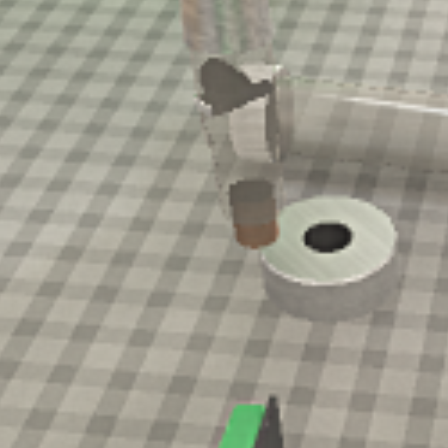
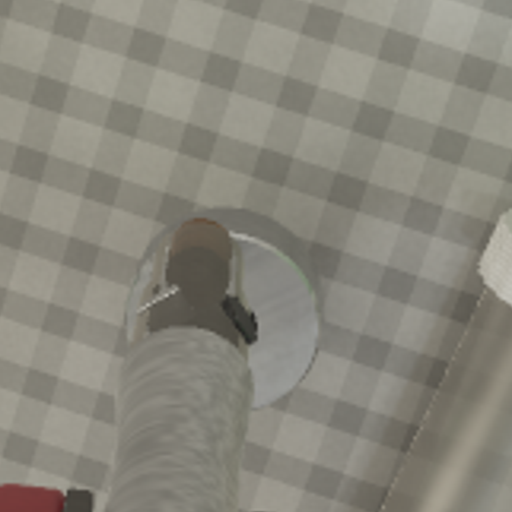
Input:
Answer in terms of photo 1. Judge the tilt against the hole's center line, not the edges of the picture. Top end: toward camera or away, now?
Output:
away

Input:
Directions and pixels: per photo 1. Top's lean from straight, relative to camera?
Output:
3° away from the camera.

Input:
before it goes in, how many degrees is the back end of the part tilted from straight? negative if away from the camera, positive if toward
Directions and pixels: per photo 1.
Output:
-3°

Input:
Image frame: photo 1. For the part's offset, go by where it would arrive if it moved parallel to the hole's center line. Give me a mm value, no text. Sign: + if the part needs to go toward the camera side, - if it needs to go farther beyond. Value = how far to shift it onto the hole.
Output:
-2

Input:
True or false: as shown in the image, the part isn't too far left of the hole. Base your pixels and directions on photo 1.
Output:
False

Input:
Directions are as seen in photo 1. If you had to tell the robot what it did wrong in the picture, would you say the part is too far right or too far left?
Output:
I'd say it's too far left.
